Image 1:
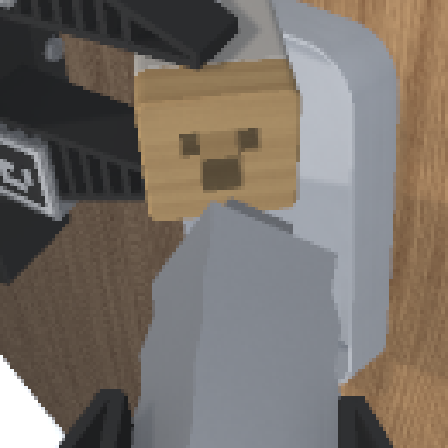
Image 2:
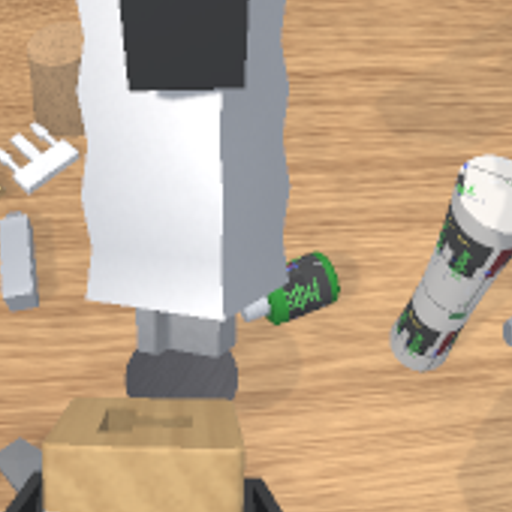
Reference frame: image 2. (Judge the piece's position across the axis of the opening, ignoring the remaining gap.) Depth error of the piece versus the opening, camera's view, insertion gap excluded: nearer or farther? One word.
farther

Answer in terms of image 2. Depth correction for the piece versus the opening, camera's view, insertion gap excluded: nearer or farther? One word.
nearer

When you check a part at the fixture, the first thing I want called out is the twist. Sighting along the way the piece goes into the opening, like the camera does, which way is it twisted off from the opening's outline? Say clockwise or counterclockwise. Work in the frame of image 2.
clockwise

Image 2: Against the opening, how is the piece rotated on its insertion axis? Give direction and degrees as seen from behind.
Clockwise 29.8°

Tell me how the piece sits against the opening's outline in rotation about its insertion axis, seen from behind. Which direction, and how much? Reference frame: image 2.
Clockwise, 29.8 degrees

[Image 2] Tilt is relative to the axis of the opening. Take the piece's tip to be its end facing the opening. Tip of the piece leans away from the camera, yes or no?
Yes

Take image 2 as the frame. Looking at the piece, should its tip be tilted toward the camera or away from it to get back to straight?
toward

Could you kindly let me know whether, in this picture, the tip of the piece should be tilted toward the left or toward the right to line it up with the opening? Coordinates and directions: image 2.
The tip should be tilted toward the left.

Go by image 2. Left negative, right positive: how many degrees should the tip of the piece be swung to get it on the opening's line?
-1.5°

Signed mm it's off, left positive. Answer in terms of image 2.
-5 mm

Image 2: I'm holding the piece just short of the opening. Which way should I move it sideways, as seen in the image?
Left.

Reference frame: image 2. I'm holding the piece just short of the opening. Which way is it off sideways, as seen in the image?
Right.
